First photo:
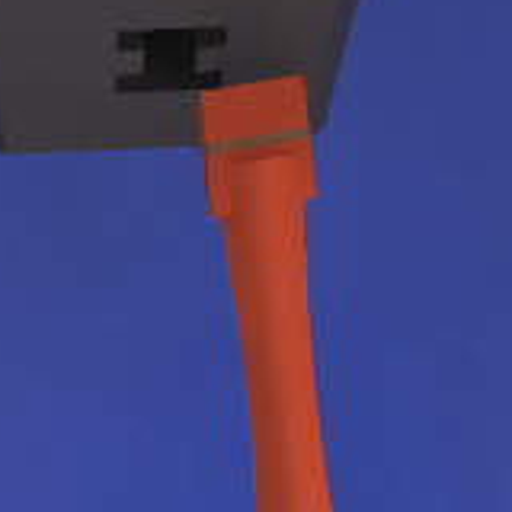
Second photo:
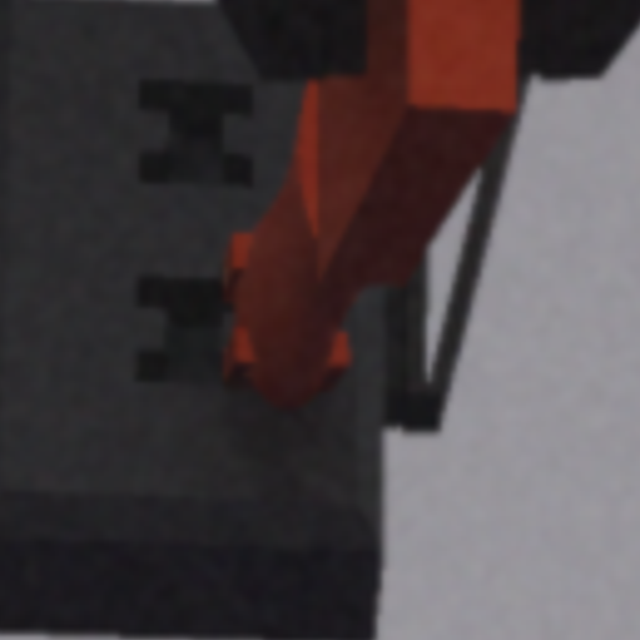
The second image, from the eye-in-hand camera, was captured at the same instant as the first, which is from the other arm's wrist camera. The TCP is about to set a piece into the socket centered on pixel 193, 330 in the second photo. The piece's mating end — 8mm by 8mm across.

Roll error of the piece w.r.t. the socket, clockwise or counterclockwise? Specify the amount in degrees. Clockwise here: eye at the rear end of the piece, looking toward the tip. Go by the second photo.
counterclockwise, 3°
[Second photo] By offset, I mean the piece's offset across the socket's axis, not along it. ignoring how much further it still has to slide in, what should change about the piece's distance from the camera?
make it farther
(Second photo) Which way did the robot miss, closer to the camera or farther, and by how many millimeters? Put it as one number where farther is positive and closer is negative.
-1.2 mm
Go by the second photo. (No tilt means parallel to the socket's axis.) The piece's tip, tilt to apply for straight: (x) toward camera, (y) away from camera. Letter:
x
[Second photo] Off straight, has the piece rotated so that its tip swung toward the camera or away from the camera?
Away from the camera
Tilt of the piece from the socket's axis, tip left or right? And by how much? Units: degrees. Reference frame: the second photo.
left, 6°
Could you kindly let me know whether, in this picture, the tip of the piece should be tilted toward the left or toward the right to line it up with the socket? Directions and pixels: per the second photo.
The tip should be tilted toward the right.
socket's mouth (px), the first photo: [170, 61]
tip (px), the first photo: [247, 89]
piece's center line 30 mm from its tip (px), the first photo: [289, 480]
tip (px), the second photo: [276, 331]
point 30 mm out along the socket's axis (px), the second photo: [183, 7]
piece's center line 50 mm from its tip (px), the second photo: [394, 84]
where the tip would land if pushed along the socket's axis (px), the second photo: [275, 348]
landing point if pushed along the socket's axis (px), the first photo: [246, 66]
